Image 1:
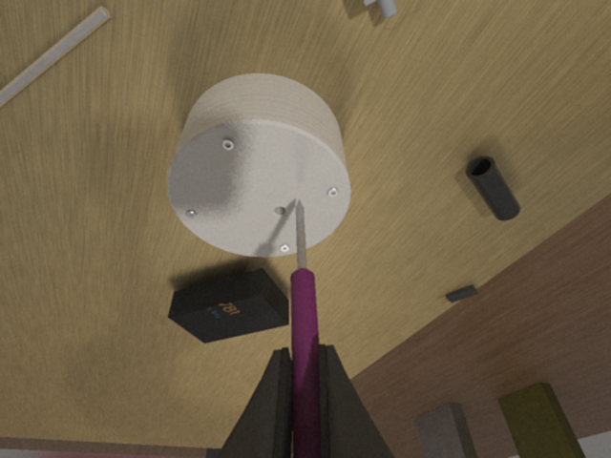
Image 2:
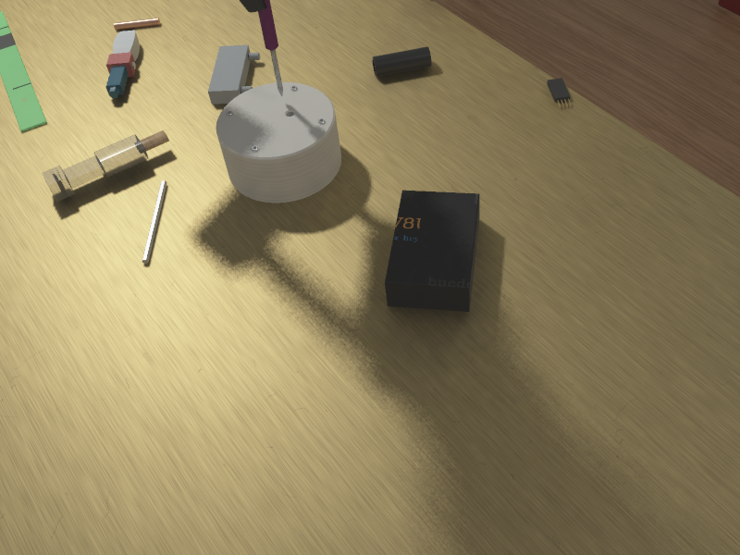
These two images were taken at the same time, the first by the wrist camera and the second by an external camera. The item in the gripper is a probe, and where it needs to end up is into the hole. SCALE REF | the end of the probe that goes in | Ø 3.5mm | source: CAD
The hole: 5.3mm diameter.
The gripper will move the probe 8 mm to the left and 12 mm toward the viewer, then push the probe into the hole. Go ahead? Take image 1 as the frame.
No. That move goes the wrong way. Move the probe 8 mm to the left and 12 mm away from the viewer. Then guide it straight in.
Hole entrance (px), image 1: [280, 212]
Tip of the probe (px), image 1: [299, 199]
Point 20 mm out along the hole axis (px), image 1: [279, 245]
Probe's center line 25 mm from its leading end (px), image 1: [301, 244]
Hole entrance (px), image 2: [289, 113]
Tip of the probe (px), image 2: [281, 96]
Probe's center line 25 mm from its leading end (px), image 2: [275, 65]
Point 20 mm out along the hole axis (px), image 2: [285, 88]
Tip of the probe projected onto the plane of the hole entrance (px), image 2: [283, 101]
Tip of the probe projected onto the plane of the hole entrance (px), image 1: [299, 192]
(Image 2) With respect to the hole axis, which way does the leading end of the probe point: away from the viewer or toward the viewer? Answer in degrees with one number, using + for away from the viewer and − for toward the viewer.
0
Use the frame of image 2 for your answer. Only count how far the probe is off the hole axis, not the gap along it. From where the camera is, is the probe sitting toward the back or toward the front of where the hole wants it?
back
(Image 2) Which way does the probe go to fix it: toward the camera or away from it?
Toward the camera, 14 mm.
